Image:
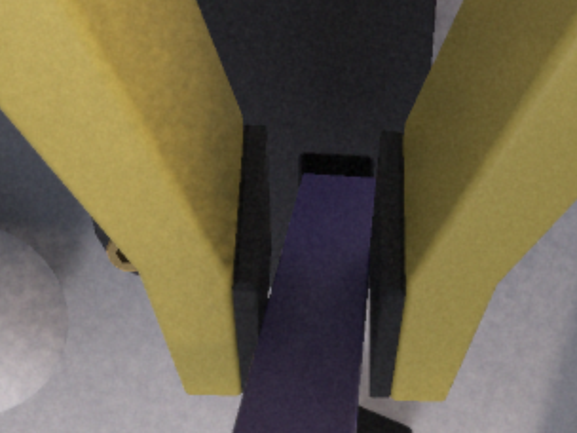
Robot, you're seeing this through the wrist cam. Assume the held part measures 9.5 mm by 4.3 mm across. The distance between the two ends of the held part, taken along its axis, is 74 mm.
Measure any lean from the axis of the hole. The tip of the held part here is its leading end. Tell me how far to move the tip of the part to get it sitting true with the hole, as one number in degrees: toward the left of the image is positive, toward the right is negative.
2.4°
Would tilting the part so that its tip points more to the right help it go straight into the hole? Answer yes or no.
no
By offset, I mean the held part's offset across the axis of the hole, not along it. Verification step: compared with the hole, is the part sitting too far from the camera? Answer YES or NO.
NO
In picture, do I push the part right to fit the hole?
No
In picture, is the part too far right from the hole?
Yes
